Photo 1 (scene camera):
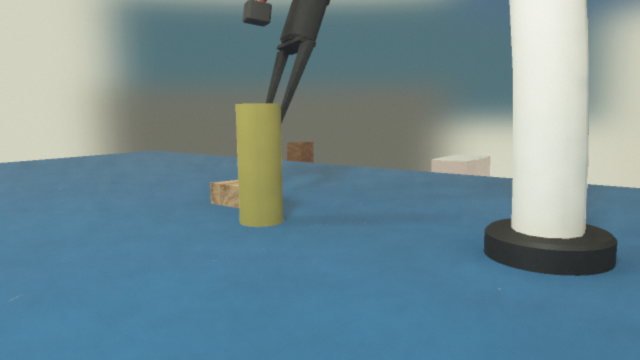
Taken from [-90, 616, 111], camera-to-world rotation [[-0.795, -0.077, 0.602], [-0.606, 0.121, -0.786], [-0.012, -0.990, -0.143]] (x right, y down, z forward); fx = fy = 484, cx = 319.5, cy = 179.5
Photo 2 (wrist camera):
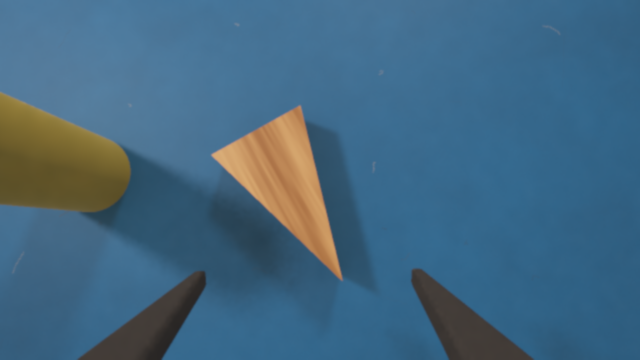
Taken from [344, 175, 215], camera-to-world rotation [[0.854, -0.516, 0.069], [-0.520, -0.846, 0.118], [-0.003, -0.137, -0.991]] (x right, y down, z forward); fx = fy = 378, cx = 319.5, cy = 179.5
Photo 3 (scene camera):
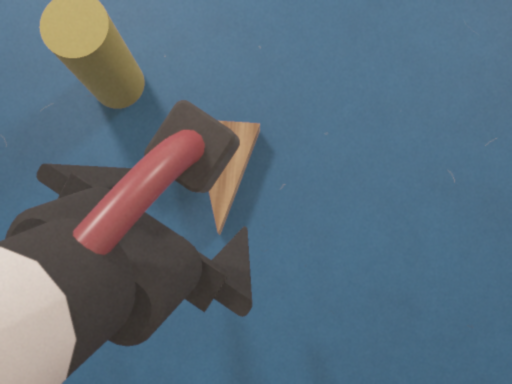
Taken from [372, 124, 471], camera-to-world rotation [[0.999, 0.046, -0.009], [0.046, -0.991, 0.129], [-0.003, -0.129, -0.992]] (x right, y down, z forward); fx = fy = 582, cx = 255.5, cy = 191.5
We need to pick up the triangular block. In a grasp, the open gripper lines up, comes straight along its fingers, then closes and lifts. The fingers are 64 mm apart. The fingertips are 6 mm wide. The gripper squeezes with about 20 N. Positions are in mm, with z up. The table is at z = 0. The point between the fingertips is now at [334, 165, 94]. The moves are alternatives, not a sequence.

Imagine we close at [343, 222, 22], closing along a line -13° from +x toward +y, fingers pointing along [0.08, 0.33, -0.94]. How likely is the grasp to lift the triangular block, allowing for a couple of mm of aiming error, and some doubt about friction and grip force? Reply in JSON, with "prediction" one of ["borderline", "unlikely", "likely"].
{"prediction": "likely"}

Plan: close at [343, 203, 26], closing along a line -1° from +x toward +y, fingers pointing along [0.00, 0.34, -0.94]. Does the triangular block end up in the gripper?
No.

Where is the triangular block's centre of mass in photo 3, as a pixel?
[224, 160]
